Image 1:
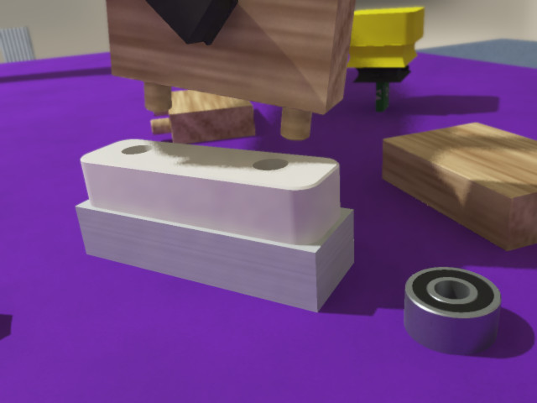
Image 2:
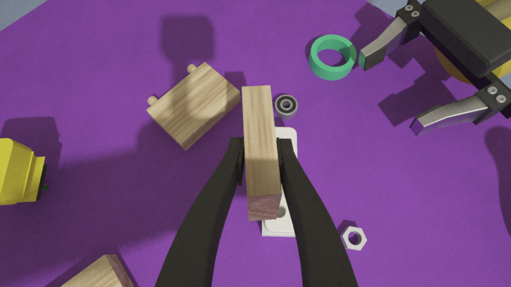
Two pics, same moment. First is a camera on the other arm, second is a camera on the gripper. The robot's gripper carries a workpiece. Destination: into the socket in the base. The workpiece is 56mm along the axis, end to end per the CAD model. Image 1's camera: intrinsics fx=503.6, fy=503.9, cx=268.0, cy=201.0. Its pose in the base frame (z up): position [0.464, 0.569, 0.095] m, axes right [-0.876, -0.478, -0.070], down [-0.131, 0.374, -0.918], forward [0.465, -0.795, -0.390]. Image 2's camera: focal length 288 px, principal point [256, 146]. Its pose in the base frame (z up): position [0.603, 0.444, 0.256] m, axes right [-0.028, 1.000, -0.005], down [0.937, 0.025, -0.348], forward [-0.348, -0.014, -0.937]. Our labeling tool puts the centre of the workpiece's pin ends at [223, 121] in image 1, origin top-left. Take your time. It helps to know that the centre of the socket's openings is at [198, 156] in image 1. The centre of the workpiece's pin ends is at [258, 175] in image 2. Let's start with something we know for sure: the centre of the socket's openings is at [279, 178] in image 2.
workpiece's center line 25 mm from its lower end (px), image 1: [225, 37]
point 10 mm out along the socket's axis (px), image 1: [194, 122]
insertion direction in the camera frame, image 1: [0.07, 0.92, 0.39]
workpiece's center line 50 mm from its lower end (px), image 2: [259, 140]
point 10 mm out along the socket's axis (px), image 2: [280, 174]
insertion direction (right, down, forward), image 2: [0.00, 0.35, 0.94]
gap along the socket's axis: 6 mm
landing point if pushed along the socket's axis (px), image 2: [258, 178]
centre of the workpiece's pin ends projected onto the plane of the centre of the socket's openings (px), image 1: [225, 141]

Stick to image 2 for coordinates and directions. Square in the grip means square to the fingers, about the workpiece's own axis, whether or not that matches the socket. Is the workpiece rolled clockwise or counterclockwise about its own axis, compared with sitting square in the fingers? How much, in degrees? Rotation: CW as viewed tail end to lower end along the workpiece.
counterclockwise, 5 deg

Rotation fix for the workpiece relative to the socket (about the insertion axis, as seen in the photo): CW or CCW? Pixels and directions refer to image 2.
CW

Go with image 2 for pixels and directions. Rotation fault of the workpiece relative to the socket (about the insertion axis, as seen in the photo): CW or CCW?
CCW

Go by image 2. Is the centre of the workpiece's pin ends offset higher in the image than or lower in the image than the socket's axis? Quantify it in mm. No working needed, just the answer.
0 mm

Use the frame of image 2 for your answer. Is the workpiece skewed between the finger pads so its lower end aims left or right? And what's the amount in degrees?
0 deg

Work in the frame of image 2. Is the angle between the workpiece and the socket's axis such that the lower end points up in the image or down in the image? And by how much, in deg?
down, 9 deg

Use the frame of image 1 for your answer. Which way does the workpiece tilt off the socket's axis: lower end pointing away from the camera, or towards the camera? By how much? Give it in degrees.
away, 5 deg

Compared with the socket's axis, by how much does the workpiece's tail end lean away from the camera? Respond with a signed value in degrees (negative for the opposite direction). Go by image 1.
-5
